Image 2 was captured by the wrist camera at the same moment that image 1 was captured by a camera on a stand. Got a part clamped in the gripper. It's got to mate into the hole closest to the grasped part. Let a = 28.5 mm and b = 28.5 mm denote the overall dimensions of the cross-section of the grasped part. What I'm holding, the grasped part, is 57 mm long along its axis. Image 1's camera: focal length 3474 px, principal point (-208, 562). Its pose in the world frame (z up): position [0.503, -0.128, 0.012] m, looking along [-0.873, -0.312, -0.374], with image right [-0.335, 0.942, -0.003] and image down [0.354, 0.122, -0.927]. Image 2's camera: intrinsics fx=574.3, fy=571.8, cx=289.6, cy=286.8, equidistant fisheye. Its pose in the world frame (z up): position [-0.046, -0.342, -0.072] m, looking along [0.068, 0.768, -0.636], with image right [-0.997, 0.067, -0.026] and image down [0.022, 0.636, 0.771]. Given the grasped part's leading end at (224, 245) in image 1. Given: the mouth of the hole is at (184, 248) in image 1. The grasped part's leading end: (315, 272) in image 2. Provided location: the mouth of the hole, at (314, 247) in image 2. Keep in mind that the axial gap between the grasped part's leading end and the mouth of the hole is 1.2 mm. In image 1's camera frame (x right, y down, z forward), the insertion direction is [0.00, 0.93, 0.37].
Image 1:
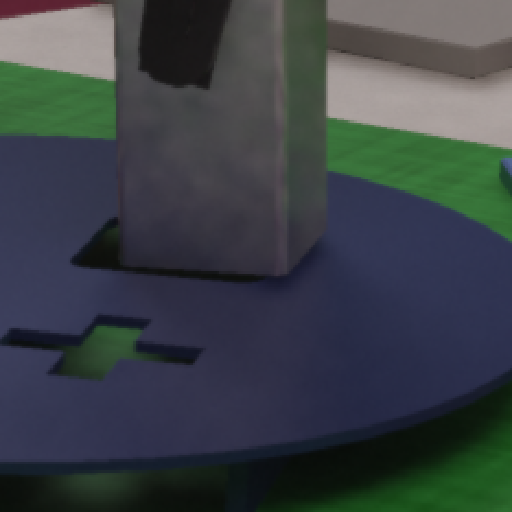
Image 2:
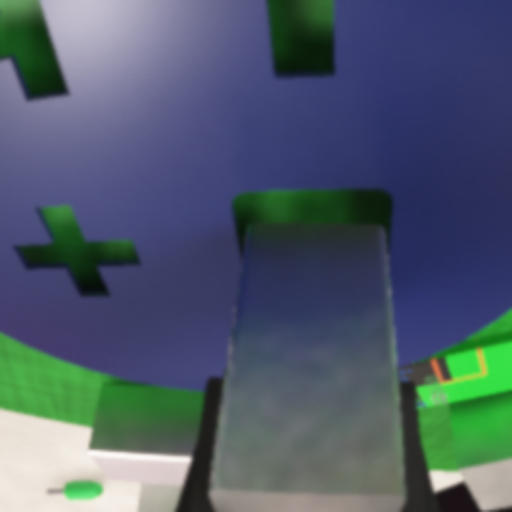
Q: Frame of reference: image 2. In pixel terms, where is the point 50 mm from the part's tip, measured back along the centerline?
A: (307, 485)
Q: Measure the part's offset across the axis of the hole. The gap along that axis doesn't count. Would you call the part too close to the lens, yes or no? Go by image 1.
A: Yes
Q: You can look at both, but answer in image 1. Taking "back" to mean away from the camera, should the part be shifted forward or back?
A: back
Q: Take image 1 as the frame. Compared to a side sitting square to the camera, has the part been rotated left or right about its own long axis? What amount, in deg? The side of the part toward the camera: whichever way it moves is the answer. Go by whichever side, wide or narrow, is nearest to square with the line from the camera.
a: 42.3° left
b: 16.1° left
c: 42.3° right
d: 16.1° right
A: b
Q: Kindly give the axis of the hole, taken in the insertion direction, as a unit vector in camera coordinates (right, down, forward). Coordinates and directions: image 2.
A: [0.03, -0.77, 0.64]
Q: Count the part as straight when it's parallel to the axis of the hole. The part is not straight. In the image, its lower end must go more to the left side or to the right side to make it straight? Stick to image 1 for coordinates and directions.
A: left
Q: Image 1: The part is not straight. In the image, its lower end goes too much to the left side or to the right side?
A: right
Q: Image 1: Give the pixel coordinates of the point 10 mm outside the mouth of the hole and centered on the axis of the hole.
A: (187, 190)
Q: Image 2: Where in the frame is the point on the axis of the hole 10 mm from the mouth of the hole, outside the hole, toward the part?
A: (314, 282)
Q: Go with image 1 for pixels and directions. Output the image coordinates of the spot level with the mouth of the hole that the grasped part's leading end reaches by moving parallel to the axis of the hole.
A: (224, 252)
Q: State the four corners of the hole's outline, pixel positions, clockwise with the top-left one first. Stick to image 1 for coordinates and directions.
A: (114, 213), (301, 230), (259, 285), (64, 266)
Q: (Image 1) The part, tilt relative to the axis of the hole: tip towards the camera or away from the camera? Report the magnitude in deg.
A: Away, 0.5°
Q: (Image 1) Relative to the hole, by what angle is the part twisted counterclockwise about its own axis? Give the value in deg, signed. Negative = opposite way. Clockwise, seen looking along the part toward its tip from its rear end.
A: -2.8
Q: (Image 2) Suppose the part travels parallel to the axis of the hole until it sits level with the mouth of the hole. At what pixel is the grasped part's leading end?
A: (315, 268)
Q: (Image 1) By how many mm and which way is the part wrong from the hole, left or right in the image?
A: 6.6 mm right
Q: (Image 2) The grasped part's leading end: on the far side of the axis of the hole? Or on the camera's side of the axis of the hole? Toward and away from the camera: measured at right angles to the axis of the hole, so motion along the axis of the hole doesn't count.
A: Far side
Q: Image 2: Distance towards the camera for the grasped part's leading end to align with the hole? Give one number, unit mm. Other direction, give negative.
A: 6.8
